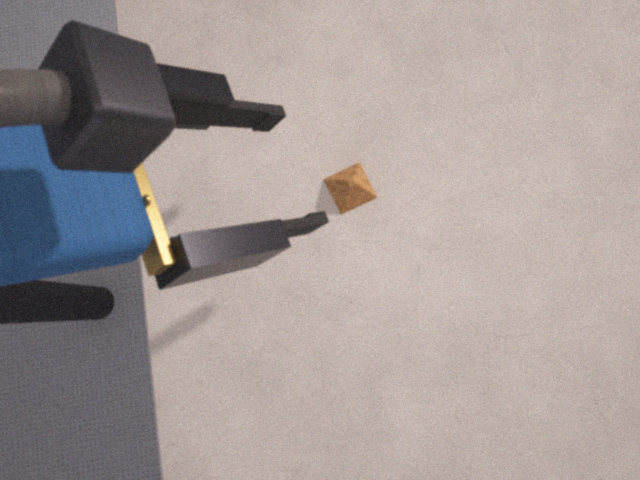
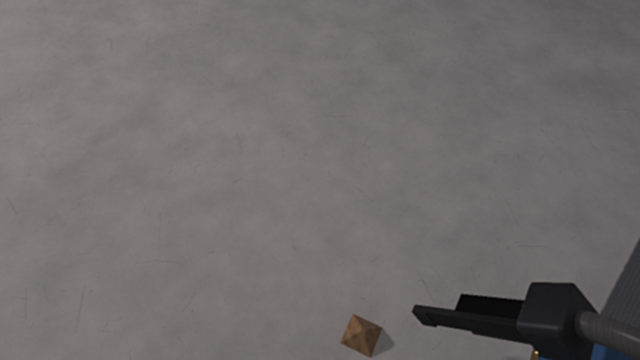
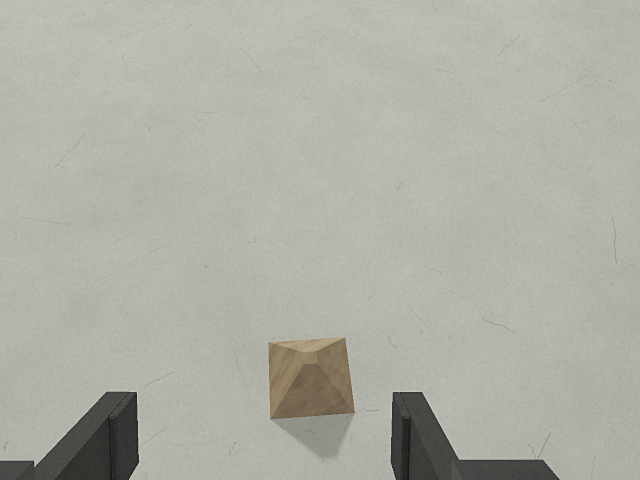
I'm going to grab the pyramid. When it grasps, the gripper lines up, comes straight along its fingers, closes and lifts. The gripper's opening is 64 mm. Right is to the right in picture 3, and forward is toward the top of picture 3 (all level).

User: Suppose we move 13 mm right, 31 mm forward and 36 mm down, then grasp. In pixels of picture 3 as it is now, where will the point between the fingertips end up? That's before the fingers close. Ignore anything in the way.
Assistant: [314, 372]

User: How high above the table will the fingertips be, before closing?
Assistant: 13 mm

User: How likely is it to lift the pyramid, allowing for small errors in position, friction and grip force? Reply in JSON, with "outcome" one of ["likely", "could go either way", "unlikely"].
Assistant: {"outcome": "unlikely"}

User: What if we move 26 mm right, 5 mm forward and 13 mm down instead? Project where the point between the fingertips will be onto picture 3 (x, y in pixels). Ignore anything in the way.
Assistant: [360, 426]

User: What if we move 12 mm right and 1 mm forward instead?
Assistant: [313, 425]

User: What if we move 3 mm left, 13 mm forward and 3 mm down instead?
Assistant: [258, 384]

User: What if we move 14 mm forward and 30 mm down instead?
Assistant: [273, 414]

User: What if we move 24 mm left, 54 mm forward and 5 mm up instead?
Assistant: [199, 245]
